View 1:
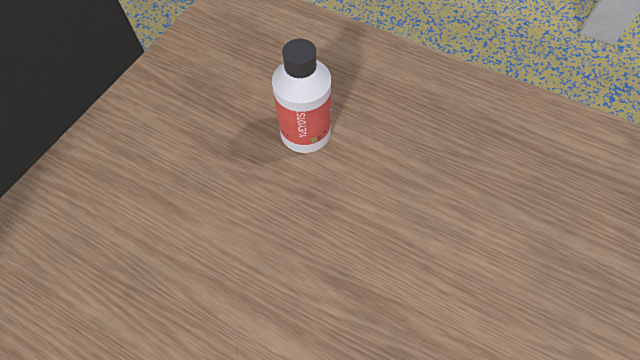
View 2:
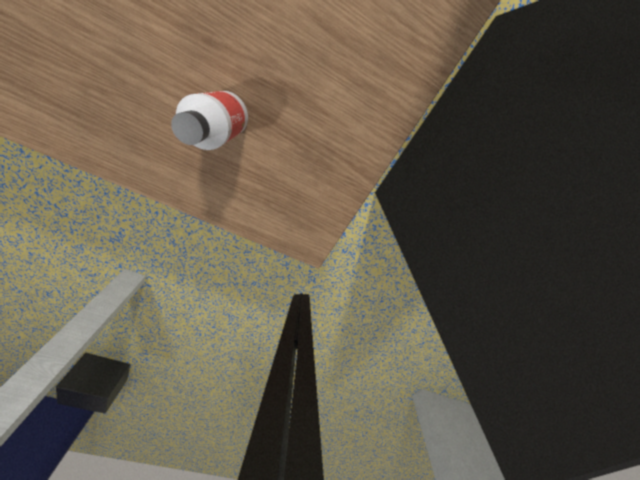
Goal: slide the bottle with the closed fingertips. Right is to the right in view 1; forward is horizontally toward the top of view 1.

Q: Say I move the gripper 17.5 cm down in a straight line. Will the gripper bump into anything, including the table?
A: No.
